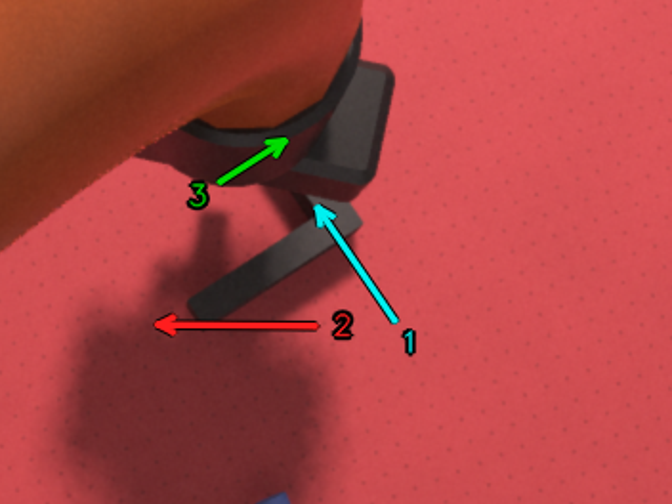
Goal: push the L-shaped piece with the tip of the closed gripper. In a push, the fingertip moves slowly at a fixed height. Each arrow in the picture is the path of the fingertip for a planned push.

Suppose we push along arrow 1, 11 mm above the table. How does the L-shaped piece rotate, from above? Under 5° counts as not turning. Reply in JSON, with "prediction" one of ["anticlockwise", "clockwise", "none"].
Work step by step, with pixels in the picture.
The push goes from (394, 320) to (318, 208).
In the picture, it goes mostly up.
The center of mass is at (282, 230).
The push's line passes right of the center of mass.
Pushing up, right of the center of mass, turns it counterclockwise.
Answer: {"prediction": "anticlockwise"}
